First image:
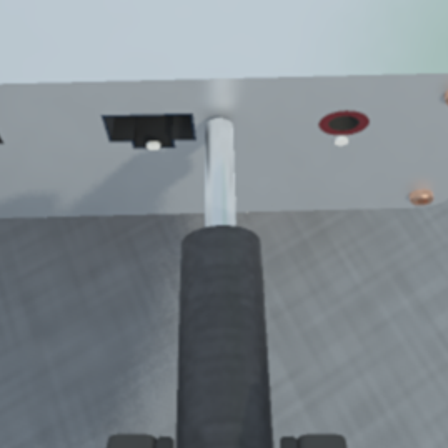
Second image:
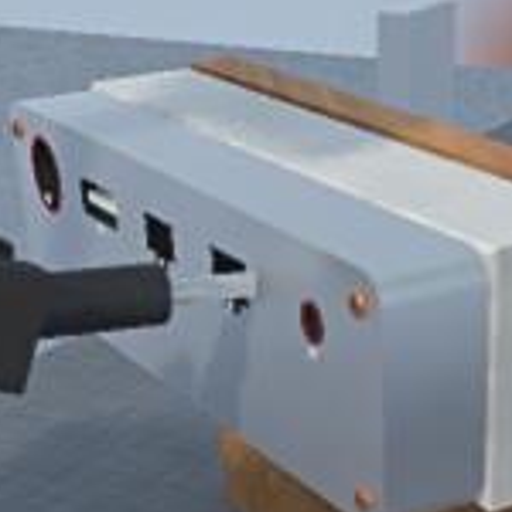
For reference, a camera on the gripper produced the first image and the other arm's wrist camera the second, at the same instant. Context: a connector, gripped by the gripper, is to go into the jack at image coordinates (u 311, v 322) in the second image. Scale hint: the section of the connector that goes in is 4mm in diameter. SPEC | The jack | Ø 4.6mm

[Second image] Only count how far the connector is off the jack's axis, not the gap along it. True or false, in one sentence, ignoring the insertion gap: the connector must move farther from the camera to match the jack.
False, it must not move farther from the camera.

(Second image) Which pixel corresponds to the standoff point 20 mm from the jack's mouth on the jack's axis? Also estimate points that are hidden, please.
(200, 349)

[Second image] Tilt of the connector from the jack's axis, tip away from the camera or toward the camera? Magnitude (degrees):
away, 4°

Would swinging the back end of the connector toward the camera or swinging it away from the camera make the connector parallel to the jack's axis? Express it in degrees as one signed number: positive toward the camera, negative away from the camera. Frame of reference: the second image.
-4

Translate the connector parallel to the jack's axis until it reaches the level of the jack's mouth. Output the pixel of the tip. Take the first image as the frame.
(218, 121)

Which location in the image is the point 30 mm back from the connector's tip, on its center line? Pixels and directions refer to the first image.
(222, 349)

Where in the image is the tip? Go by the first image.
(218, 123)

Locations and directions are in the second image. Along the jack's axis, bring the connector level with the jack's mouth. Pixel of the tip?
(256, 283)

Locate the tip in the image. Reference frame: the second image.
(255, 283)

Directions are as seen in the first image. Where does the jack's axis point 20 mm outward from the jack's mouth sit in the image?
(362, 266)

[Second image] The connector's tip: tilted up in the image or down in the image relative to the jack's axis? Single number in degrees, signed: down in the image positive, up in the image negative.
5

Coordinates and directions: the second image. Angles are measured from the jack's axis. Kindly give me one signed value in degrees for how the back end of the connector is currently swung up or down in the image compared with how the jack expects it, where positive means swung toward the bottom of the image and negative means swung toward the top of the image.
-5°

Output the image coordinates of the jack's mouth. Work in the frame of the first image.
(344, 123)
